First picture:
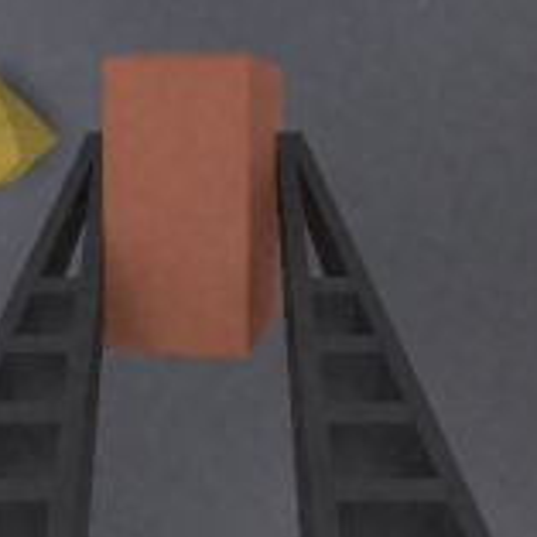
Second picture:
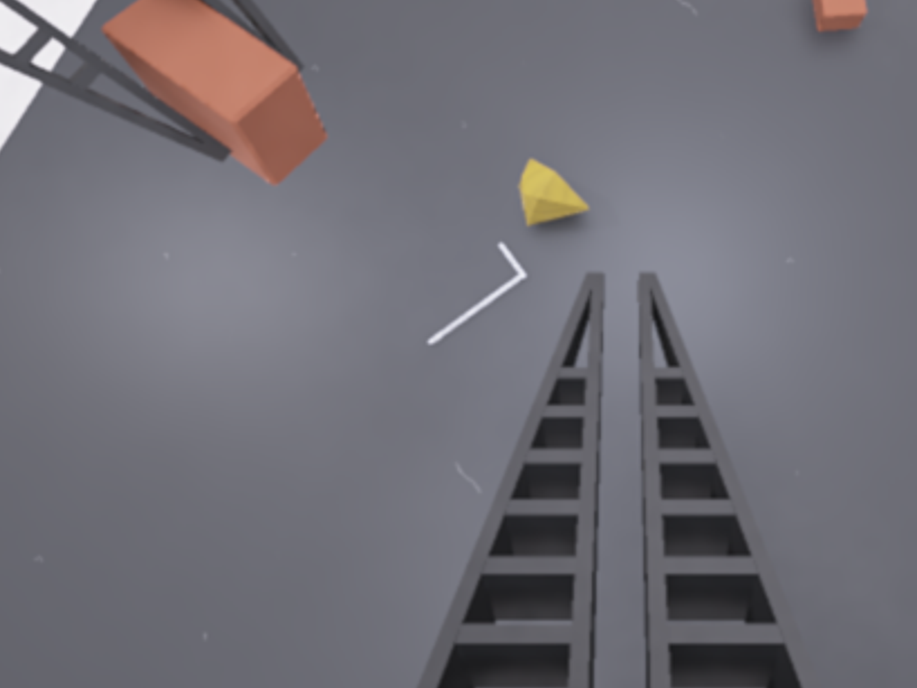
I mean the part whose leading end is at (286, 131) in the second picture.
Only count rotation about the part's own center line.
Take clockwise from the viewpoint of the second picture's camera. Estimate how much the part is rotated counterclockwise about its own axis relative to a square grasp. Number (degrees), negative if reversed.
-12.7
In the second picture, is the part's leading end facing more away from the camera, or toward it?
Toward
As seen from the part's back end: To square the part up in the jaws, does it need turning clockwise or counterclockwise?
Clockwise
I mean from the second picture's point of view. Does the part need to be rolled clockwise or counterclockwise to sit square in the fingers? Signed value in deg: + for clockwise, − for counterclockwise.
-12.7
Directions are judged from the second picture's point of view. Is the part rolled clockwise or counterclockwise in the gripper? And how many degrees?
Clockwise, 12.7°
